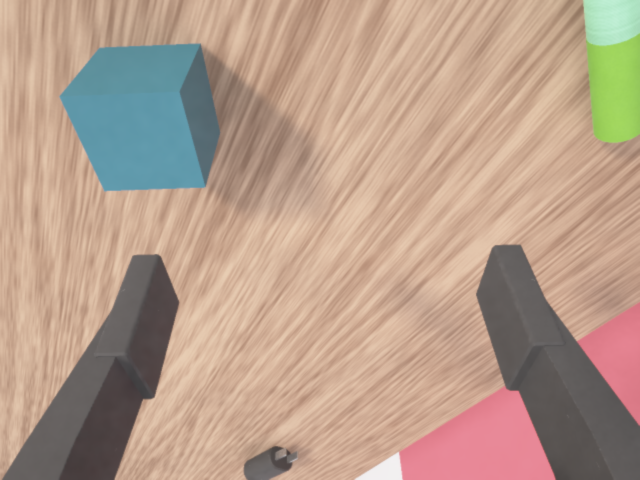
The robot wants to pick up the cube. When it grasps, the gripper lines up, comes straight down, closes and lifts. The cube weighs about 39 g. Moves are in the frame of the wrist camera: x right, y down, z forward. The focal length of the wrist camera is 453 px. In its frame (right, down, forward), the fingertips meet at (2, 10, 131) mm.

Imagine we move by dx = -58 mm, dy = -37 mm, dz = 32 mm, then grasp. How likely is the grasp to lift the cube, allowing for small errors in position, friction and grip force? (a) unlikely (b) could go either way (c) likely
c
